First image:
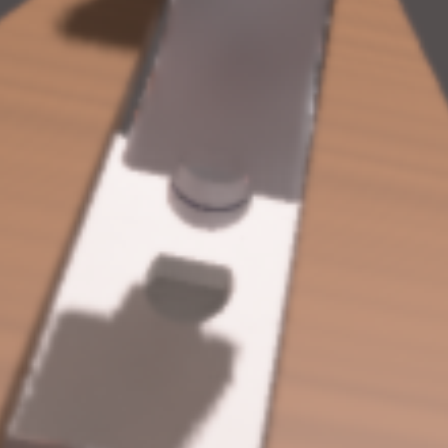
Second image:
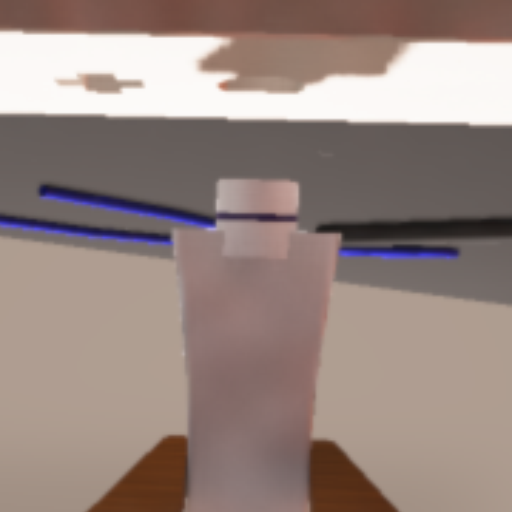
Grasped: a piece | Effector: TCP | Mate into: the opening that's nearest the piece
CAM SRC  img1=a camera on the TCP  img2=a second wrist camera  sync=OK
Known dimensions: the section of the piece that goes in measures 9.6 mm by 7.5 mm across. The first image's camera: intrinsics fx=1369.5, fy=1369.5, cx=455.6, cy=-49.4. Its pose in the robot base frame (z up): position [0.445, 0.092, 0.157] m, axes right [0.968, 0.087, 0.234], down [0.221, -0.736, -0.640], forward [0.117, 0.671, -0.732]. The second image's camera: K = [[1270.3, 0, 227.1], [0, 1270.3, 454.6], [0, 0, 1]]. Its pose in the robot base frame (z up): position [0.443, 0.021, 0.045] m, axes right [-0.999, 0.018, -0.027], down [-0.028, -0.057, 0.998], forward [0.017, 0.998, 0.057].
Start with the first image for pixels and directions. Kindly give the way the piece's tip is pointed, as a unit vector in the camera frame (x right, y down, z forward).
[-0.25, 0.72, 0.64]
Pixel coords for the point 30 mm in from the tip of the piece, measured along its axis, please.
(250, 10)
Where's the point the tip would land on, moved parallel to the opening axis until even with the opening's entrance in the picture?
(200, 239)
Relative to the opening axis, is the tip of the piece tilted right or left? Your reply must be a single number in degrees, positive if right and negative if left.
-0.6
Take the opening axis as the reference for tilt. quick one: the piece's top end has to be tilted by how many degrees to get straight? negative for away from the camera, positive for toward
+7.1°
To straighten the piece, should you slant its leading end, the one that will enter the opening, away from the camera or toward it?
away
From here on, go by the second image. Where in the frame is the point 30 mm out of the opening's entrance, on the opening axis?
(253, 353)
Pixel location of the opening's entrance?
(261, 86)
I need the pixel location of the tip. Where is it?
(258, 181)
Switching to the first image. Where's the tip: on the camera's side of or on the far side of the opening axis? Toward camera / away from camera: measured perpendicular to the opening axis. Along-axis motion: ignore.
far side
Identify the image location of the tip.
(209, 197)
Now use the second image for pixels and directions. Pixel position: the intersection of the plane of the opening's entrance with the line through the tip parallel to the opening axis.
(260, 98)
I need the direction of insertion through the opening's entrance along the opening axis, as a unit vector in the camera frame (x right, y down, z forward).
[0.03, -1.00, -0.06]
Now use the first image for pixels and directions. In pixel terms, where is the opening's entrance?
(189, 282)
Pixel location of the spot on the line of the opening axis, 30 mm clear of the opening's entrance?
(217, 141)
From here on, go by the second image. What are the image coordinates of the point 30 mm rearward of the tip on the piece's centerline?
(249, 432)
